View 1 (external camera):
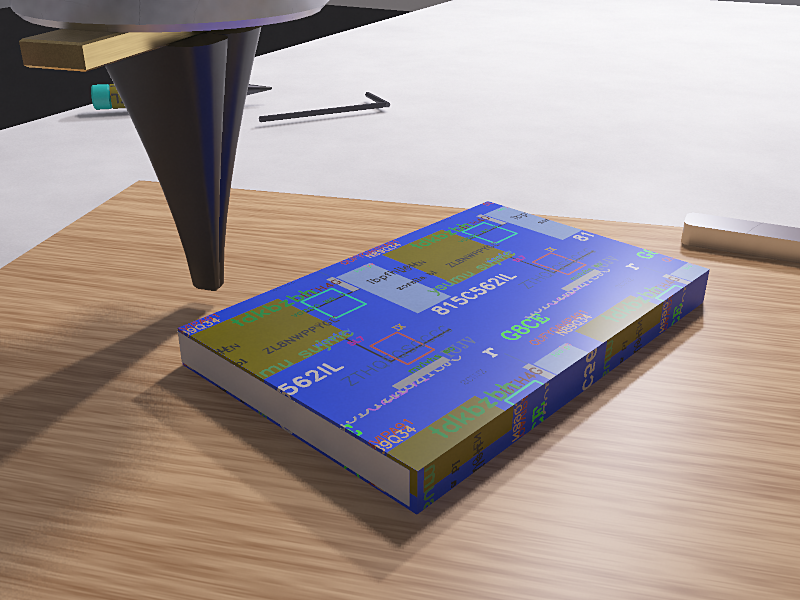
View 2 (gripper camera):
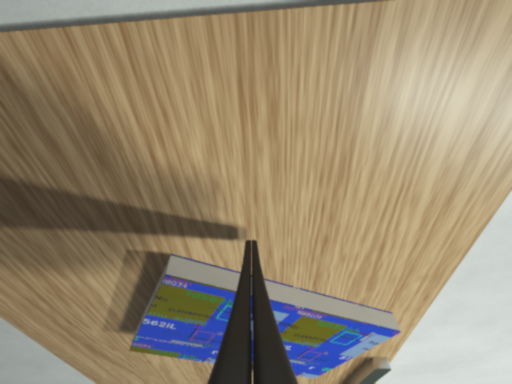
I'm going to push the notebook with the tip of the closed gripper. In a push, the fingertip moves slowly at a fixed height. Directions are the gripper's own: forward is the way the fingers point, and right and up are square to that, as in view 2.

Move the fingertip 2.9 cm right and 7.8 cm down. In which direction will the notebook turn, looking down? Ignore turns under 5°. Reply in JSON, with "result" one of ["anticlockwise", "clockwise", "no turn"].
{"result": "clockwise"}

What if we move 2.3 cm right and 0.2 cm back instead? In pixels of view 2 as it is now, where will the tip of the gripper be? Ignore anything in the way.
(307, 248)

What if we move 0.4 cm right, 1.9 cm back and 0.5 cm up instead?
(262, 279)

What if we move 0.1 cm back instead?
(250, 246)
